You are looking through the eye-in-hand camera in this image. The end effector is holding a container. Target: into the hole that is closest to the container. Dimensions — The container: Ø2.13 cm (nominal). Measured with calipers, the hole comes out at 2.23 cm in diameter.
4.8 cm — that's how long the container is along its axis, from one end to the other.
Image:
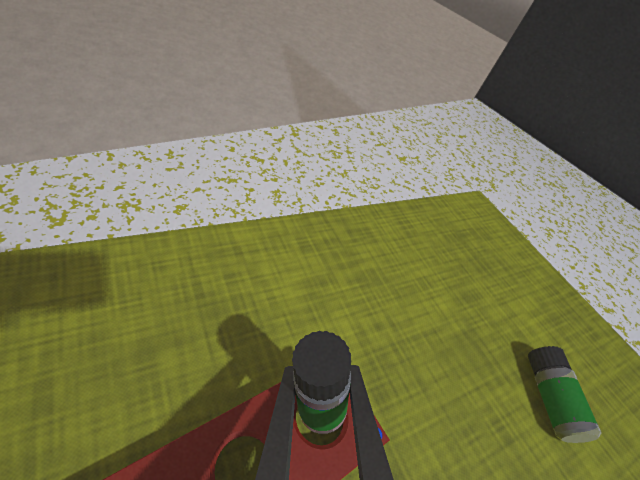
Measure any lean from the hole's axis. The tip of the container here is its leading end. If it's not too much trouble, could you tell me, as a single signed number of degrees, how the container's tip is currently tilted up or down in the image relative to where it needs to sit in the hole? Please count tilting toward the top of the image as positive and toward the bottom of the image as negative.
-3°
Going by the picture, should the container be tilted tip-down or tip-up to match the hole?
tip-up
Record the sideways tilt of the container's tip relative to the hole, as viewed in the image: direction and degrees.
Right, 16°
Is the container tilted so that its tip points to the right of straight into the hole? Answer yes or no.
yes
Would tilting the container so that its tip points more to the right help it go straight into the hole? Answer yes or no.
no
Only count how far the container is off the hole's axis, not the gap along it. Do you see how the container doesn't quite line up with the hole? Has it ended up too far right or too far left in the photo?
It's ended up too far left.
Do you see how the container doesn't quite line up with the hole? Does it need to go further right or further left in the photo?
It needs to go further right.
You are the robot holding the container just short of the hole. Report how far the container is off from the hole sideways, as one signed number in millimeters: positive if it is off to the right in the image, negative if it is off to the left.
-0.8 mm
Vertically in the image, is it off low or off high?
High
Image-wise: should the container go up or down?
Down
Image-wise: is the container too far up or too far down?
Too far up
